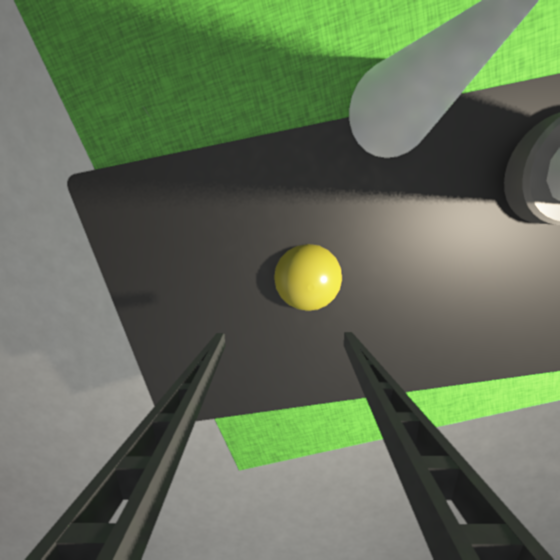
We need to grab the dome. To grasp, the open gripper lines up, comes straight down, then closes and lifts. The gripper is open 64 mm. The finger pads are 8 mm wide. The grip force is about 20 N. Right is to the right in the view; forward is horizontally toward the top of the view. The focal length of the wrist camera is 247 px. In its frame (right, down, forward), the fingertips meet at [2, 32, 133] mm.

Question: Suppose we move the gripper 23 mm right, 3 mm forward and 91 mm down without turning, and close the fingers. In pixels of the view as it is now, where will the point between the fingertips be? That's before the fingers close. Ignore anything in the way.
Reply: [309, 283]

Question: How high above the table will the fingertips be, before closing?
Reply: 23 mm

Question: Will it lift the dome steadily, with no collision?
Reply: No

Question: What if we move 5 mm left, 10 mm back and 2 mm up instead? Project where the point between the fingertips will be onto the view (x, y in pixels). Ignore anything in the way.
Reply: [274, 357]

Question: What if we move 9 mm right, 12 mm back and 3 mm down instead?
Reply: [300, 355]

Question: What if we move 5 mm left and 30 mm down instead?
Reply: [276, 315]

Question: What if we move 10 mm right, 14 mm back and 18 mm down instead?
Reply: [299, 344]

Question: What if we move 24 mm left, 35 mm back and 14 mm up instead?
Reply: [237, 413]

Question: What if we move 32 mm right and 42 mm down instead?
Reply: [329, 308]

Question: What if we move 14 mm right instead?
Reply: [309, 339]

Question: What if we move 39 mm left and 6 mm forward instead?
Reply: [210, 329]
